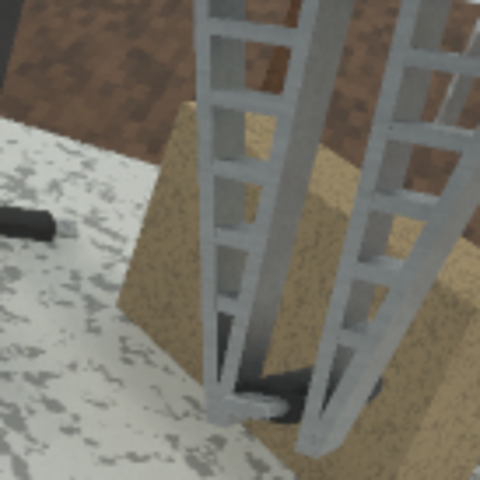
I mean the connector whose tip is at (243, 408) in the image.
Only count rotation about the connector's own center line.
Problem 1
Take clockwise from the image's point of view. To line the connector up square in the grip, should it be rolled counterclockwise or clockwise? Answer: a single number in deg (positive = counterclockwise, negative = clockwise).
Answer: -7
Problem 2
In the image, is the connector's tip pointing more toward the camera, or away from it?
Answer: Toward
